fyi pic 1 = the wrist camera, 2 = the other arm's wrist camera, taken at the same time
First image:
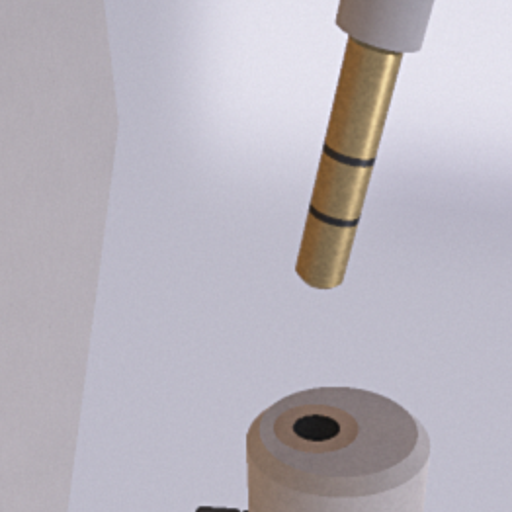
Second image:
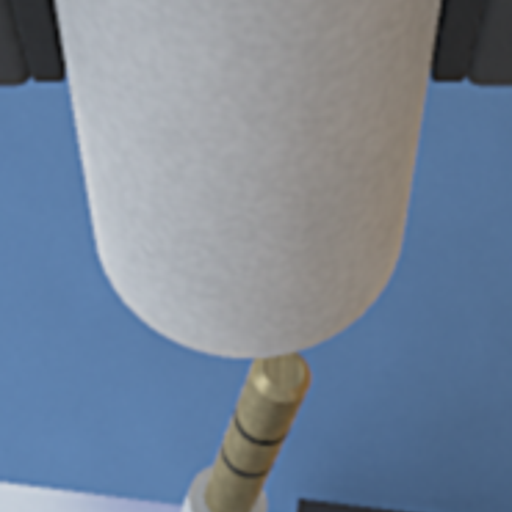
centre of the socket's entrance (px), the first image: (316, 428)
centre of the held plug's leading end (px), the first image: (317, 280)
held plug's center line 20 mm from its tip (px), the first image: (356, 125)
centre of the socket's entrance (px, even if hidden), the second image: (286, 232)
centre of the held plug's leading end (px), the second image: (283, 369)
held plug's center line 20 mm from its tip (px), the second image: (244, 462)
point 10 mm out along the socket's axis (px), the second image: (284, 301)
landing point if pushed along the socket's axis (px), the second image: (288, 226)
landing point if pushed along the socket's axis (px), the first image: (315, 425)
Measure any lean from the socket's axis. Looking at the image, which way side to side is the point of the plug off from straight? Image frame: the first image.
Left
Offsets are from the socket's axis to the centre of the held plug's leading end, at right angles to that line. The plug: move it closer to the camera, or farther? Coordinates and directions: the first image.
Closer
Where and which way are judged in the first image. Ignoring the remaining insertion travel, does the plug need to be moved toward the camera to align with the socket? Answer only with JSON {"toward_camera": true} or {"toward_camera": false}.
{"toward_camera": true}
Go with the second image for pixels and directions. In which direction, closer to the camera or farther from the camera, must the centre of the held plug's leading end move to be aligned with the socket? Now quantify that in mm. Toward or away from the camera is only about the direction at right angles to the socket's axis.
1 mm closer
